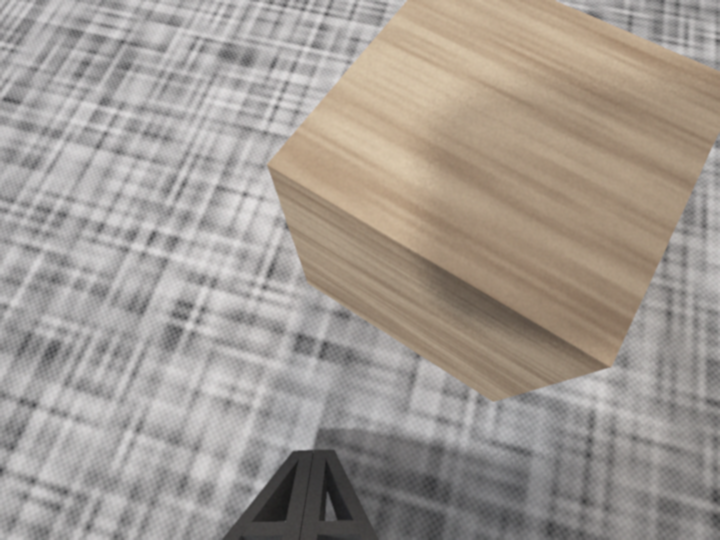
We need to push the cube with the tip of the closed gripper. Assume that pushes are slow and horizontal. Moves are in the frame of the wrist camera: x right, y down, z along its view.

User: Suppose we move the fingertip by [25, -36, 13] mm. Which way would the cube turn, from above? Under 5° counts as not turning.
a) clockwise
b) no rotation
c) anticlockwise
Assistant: b

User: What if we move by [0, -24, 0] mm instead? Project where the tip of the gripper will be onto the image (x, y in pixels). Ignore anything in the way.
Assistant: [314, 352]
